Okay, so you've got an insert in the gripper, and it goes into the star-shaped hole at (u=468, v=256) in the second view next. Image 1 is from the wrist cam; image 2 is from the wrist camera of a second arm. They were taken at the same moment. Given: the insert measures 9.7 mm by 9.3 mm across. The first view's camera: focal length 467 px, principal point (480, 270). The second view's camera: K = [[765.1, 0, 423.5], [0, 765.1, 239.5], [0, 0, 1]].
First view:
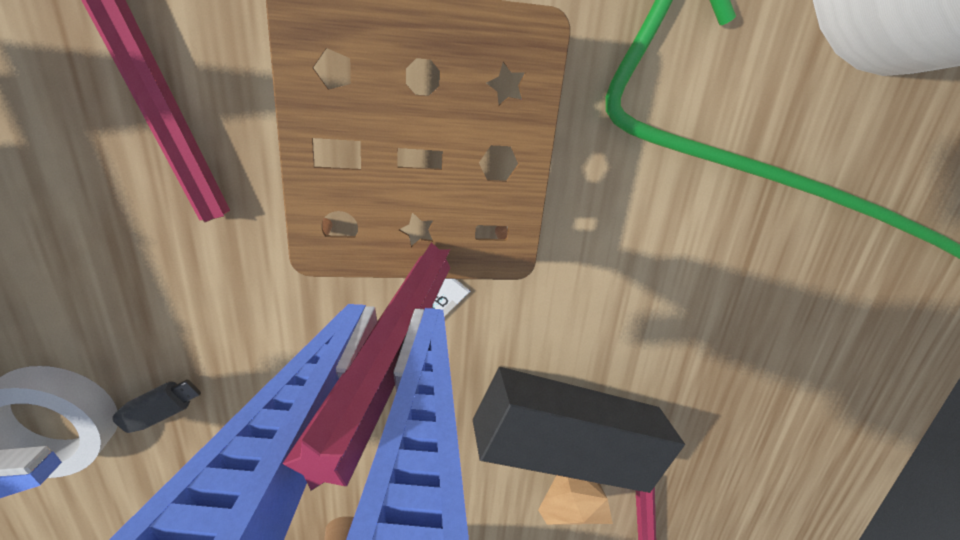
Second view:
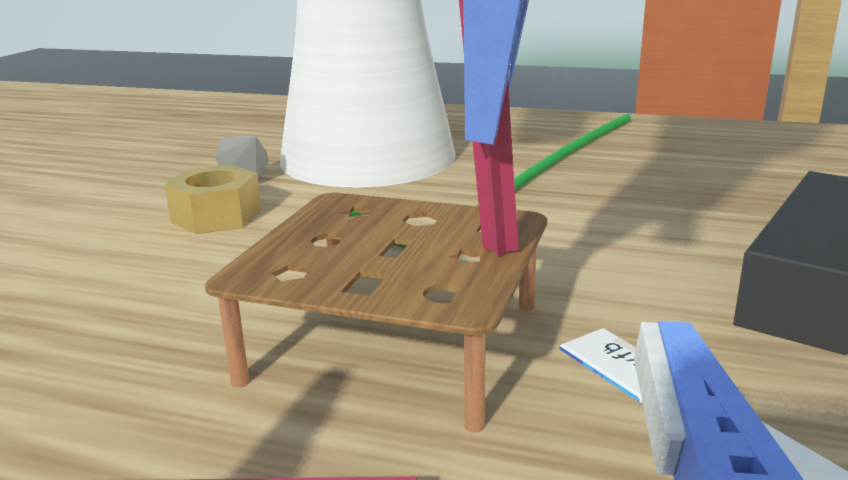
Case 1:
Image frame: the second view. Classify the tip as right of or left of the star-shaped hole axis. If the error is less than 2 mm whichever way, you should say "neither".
right
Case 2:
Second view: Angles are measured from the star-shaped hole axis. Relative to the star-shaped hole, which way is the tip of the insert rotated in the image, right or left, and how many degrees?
Right, 5 degrees
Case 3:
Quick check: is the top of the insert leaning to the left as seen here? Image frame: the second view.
Yes.
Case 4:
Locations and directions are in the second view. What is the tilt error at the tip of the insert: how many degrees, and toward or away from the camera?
15° away from the camera
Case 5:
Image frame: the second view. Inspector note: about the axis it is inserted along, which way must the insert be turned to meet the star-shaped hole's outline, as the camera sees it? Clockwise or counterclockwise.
clockwise
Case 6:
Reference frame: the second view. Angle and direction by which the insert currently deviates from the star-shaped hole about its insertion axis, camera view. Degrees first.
4° counterclockwise
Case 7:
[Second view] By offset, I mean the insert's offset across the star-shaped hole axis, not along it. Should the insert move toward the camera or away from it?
toward
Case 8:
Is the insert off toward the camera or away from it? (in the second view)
away
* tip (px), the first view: (436, 257)
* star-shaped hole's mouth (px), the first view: (417, 230)
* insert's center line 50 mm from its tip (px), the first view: (385, 348)
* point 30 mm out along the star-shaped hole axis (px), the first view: (420, 275)
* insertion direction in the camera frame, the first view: [-0.14, -0.43, 0.89]
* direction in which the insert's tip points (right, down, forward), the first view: [0.13, -0.39, 0.91]
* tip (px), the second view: (501, 246)
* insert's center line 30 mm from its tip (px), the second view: (494, 152)
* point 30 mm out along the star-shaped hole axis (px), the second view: (467, 149)
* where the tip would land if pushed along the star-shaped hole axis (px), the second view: (501, 251)
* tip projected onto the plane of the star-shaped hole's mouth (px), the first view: (436, 255)
